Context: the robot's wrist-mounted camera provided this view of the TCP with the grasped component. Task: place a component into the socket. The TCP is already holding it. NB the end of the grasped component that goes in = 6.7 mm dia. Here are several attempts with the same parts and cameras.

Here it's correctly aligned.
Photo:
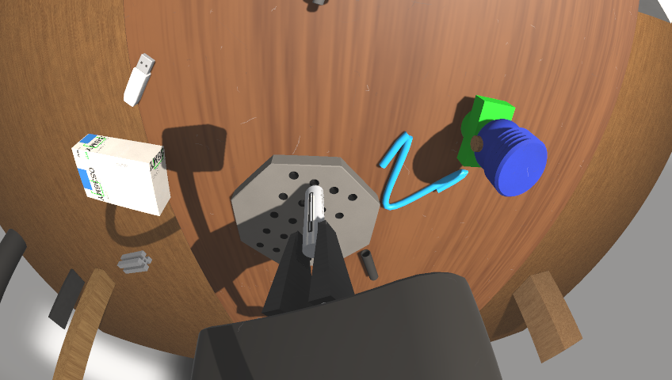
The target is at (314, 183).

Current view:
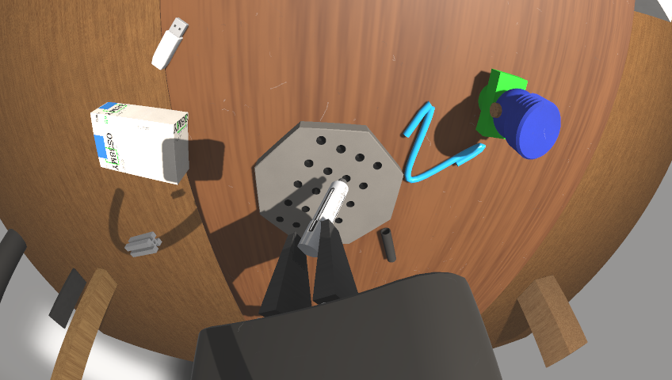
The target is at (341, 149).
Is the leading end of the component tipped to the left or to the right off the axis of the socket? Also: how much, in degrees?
Right, 25°
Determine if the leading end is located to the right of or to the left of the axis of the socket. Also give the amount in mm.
Left, 2 mm
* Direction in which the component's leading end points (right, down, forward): [0.35, -0.70, 0.62]
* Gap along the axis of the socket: 27 mm

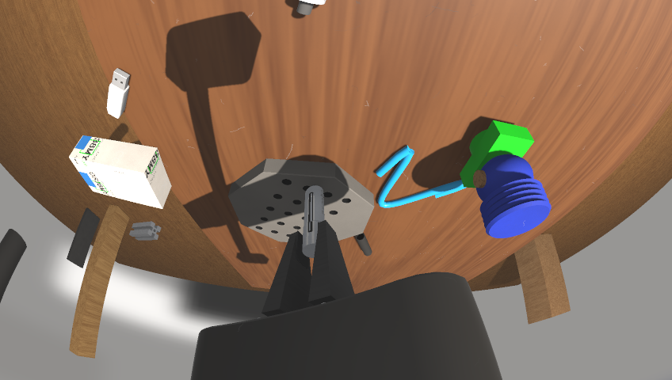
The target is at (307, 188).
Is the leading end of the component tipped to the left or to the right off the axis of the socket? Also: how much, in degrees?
Left, 2°
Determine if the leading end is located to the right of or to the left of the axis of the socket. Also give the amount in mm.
Right, 5 mm
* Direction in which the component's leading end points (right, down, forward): [-0.06, -0.62, 0.78]
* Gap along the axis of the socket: 1 mm

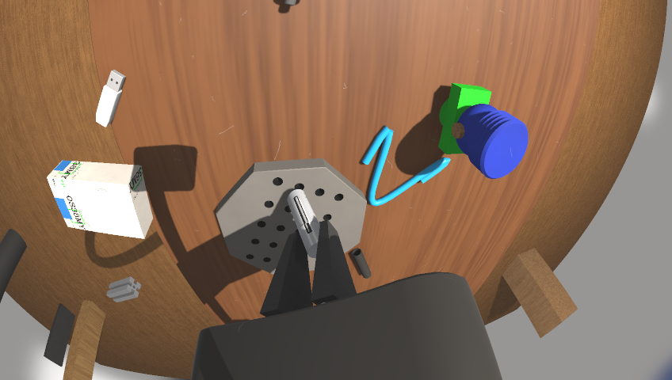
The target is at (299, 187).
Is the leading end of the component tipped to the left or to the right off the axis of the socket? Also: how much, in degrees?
Left, 10°
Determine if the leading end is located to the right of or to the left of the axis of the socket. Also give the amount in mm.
Left, 5 mm
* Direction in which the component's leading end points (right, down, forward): [-0.36, -0.56, 0.75]
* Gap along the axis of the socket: 2 mm

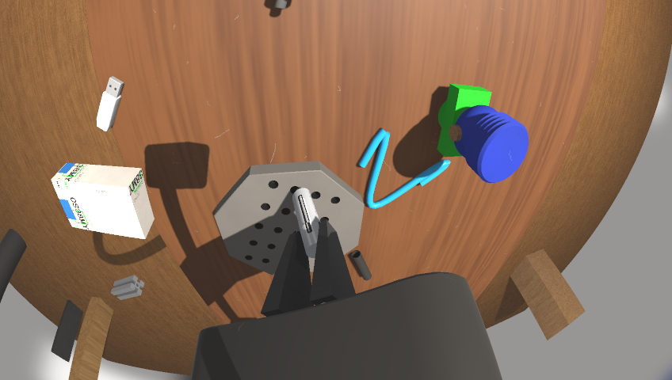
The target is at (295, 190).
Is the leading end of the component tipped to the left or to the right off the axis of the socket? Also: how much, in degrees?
Left, 7°
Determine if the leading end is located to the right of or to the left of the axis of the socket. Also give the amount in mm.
Right, 3 mm
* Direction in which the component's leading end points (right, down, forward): [-0.28, -0.58, 0.77]
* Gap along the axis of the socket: 1 mm

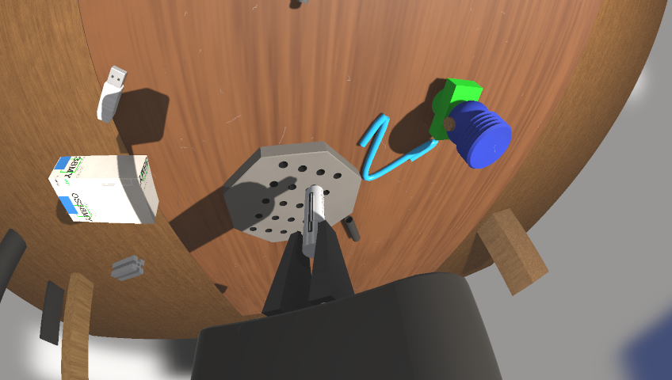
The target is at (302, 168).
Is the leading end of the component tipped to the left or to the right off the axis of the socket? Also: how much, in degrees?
Right, 10°
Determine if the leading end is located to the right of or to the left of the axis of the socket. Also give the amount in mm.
Right, 5 mm
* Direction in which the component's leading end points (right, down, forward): [-0.06, -0.62, 0.78]
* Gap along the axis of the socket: 26 mm

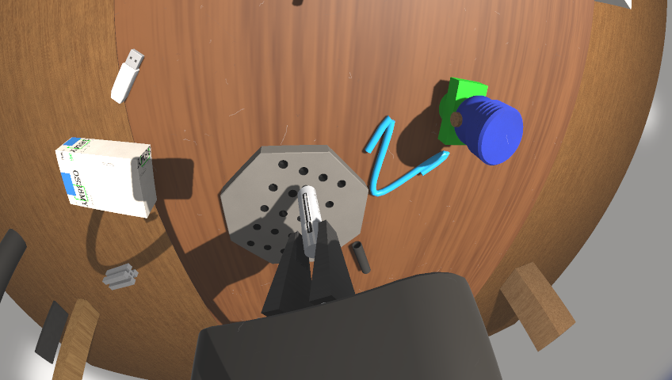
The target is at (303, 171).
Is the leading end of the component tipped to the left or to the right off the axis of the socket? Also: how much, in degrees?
0°
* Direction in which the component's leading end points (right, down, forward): [-0.19, -0.62, 0.76]
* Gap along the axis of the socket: 14 mm

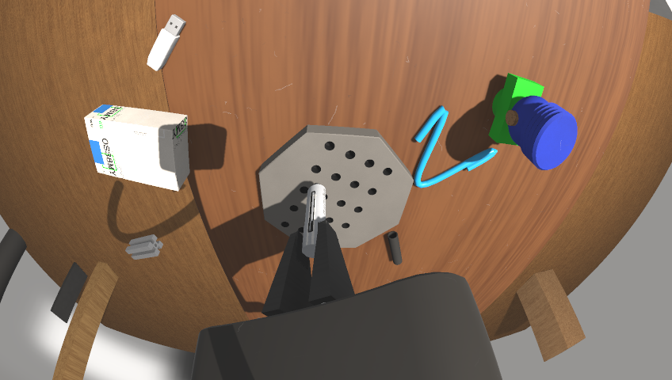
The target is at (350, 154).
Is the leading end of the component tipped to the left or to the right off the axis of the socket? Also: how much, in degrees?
Right, 1°
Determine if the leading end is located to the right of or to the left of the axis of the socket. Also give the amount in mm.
Left, 27 mm
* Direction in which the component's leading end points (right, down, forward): [-0.02, -0.65, 0.76]
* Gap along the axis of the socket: 11 mm
